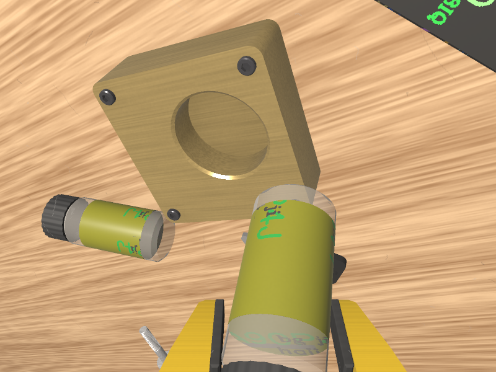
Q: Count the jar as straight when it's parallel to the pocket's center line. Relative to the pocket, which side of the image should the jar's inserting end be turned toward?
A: Right
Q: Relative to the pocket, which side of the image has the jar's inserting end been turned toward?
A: Left
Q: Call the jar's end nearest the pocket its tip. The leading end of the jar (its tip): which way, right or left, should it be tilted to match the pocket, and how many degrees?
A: Right, 8°
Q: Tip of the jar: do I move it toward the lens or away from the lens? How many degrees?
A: Away from the lens, 7°
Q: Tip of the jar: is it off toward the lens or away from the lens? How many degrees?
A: Toward the lens, 7°
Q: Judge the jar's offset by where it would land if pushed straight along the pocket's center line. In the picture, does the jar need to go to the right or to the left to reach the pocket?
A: It needs to go to the left.
